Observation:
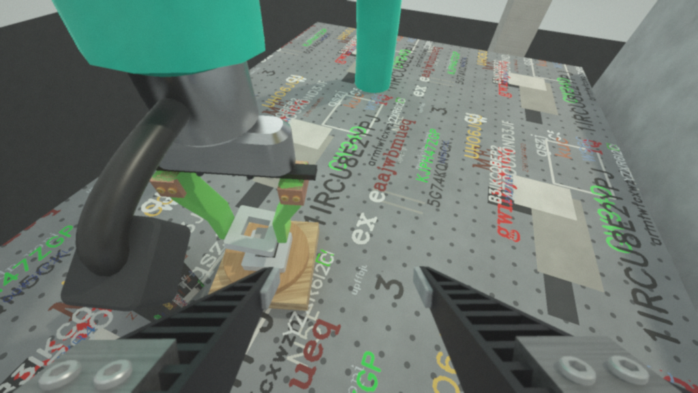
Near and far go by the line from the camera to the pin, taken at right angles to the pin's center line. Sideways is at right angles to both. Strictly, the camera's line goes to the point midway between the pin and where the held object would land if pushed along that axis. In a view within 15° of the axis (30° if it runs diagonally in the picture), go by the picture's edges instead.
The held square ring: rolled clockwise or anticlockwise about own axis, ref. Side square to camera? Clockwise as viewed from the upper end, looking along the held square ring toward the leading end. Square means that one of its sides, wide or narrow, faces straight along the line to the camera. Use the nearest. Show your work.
Across its leading end, its midline runs from x=233, y=228 to x=279, y=237
Square to the camera, that would run from x=232, y=236 to x=279, y=230
So it's rolled about 22° clockwise
=> clockwise
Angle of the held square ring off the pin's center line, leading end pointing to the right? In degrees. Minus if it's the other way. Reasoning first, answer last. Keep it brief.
Leading end at x=256, y=233
10 mm back along its center line: x=256, y=227
If it were straight, that would be at x=254, y=227
The difference has a component of 1.7 px to the right
At about 1.16 px/mm, that's 1.7 / 1.16 = 1.5 mm
Its upper end leans asin(1.5 / 10) = 9° that way, so its leading end points to the left
=> -9
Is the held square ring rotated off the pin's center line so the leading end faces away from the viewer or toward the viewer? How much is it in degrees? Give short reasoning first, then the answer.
If it were straight, the held square ring would be seen about 37° from end-on
It's seen about 33° from end-on
Its upper end leans 37 - 33 = 4° toward the viewer, so its leading end points away from the viewer
=> 4 deg away
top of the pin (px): x=262, y=234
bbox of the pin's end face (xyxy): [252, 227, 271, 241]
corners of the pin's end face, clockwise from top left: x=256, y=227, x=271, y=228, x=268, y=241, x=252, y=240
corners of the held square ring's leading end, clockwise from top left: x=241, y=211, x=284, y=219, x=272, y=257, x=224, y=248
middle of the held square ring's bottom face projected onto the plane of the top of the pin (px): x=258, y=237
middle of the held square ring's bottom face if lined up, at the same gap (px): x=260, y=230
